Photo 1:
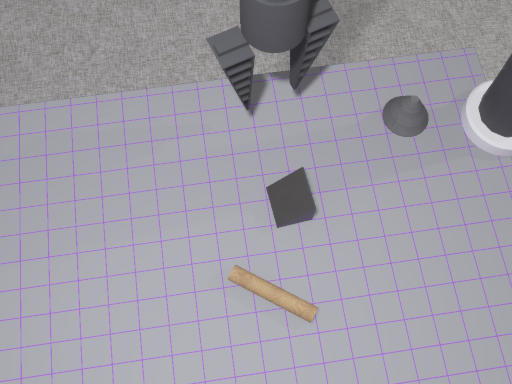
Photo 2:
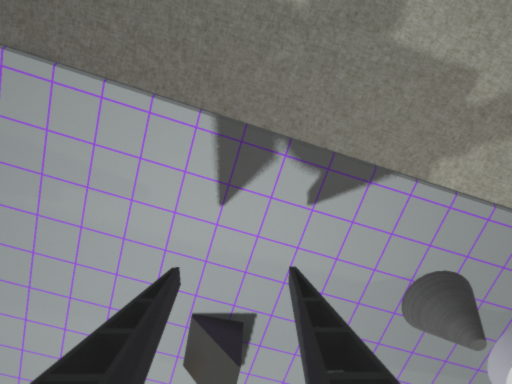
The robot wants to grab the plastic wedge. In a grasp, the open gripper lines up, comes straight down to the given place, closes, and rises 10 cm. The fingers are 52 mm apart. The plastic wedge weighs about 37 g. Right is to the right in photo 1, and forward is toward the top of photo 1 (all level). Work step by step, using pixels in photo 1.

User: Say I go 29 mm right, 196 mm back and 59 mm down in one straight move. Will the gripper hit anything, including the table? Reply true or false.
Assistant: Path of the gripper's tip: (269, 96) to (297, 291)
Height above the table: 61 mm to 3 mm
After 88 mm, a finger hits the plastic wedge at (303, 167).
Answer: true
